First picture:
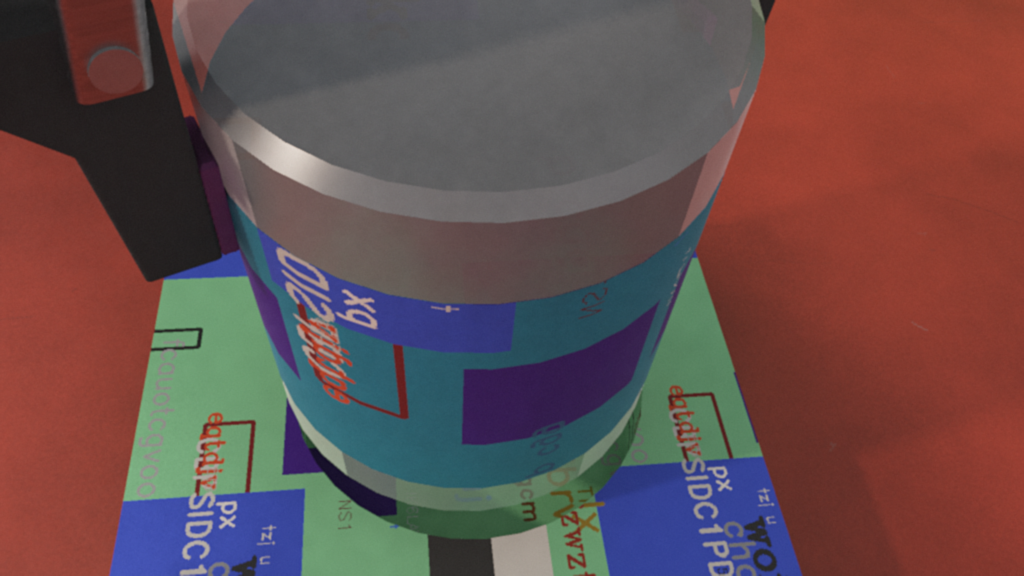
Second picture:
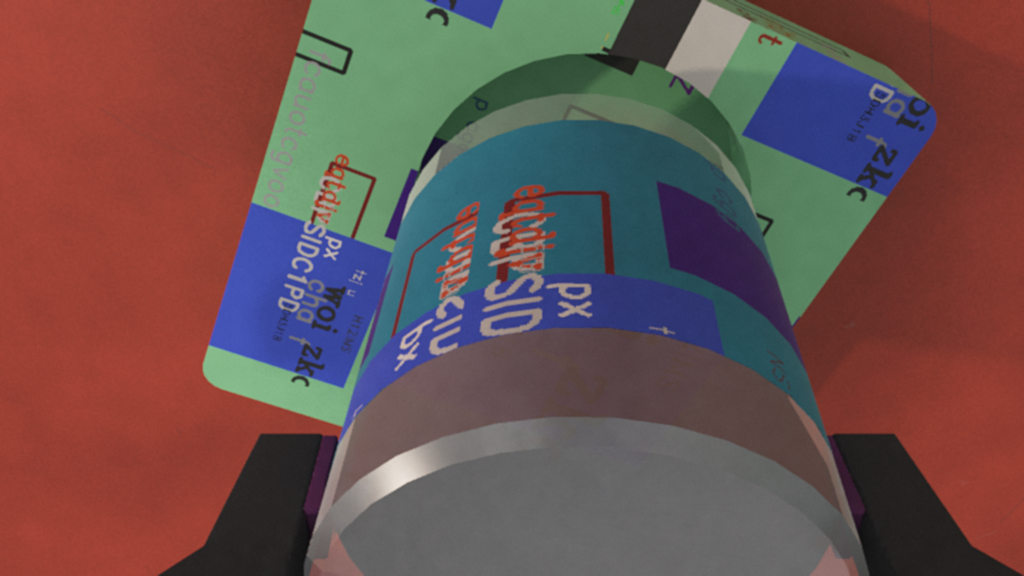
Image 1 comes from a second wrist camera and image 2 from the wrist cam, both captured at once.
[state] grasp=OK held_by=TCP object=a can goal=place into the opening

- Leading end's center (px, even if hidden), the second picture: (576, 252)
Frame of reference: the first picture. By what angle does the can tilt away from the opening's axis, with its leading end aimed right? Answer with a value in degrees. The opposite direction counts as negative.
0
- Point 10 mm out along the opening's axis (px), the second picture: (584, 244)
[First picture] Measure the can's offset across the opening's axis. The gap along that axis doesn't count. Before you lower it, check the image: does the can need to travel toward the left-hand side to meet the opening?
No
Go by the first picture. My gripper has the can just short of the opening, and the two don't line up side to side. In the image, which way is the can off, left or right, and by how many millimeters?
Left, 1 mm
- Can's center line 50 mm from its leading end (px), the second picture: (578, 452)
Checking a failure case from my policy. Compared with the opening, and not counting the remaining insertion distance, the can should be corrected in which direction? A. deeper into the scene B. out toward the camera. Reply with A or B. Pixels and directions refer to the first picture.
A
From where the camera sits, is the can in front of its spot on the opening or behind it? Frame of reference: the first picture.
in front
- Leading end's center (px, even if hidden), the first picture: (465, 341)
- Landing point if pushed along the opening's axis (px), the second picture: (572, 221)
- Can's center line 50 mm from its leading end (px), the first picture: (470, 152)
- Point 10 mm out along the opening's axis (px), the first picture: (472, 345)
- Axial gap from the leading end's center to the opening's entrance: 12 mm
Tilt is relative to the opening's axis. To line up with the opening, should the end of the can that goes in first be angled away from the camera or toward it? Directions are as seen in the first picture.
toward
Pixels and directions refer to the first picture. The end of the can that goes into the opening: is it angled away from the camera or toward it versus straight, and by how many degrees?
Away from the camera, 6°
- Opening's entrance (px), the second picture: (581, 220)
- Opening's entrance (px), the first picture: (470, 375)
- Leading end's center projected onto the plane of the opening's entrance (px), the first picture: (463, 380)
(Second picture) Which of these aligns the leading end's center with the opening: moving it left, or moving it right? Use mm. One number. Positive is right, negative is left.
+2
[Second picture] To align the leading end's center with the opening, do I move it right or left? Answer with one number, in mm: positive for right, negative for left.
+2
